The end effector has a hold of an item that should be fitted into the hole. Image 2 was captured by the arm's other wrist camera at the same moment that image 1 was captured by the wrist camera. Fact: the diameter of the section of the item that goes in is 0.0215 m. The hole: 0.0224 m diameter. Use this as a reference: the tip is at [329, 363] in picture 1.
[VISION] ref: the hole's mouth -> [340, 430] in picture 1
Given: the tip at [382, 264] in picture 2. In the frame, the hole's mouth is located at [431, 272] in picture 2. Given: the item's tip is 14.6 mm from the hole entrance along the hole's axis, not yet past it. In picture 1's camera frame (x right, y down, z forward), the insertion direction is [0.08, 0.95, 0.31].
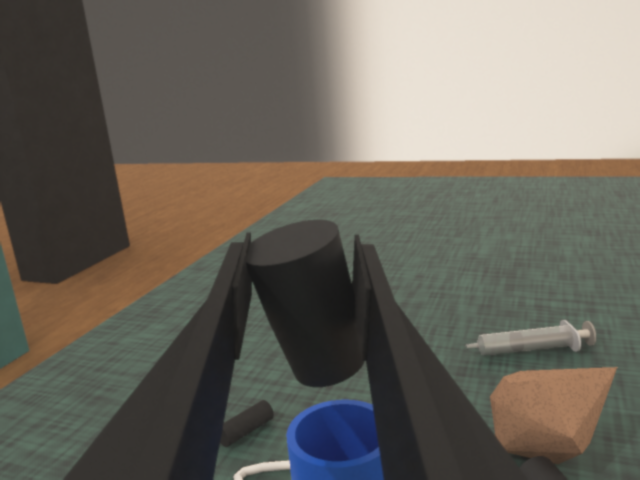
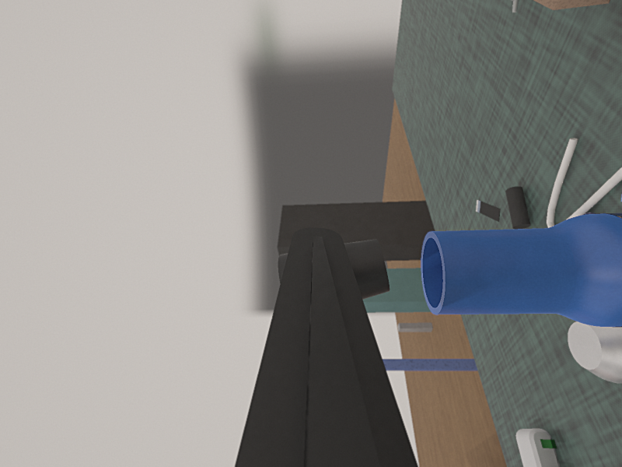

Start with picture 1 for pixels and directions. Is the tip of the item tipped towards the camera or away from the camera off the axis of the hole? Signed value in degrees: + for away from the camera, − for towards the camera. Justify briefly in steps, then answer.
If it were straight, the item would be seen about 60° from end-on
It's seen about 57° from end-on
Its rear end leans 60 - 57 = 3° towards the camera, so its tip points away from the camera
Final answer: 3
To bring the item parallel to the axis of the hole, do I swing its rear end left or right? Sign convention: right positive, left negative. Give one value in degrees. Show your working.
Tip at [329, 363]
30 mm back along its center line: [295, 257]
If it were straight, that would be at [319, 250]
The difference has a component of 24.7 px left
At about 4.31 px/mm, that's 24.7 / 4.31 = 5.7 mm
Its rear end leans asin(5.7 / 30) = 11° that way, so its tip points right
Final answer: 11
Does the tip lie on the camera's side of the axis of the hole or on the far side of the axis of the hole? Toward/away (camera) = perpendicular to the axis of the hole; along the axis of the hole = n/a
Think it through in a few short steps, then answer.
Picture 1: tip at [329, 363], hole at [340, 430]
Picture 2: tip at [382, 264], hole at [431, 272]
Let g be the gap along the axis, d the offset away from picture 1's camera, and s the offset to the right in picture 1
s ≈ -1.2 mm
In picture 1 it looks 16.1 mm out along the axis: 0.81 g + 0.59 d = 16.1
In picture 2 it looks -2.9 mm across the axis (down is positive): -0.53 d - 0.85 s = -2.9
Solving: g = 14.5 mm, d = 7.4 mm
Final answer: far side
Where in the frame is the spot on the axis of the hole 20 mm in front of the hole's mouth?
[334, 358]
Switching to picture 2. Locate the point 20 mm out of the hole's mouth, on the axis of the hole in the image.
[369, 273]
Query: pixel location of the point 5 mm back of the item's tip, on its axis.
[368, 268]
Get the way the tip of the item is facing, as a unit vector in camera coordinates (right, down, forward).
[0.97, -0.23, -0.09]
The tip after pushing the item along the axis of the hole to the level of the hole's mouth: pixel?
[425, 264]
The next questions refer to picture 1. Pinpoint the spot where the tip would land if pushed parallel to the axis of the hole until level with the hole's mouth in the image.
[334, 413]
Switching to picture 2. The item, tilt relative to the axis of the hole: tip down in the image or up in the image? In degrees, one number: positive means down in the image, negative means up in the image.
-11
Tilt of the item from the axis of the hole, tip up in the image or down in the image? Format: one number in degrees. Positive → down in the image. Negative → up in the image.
-11
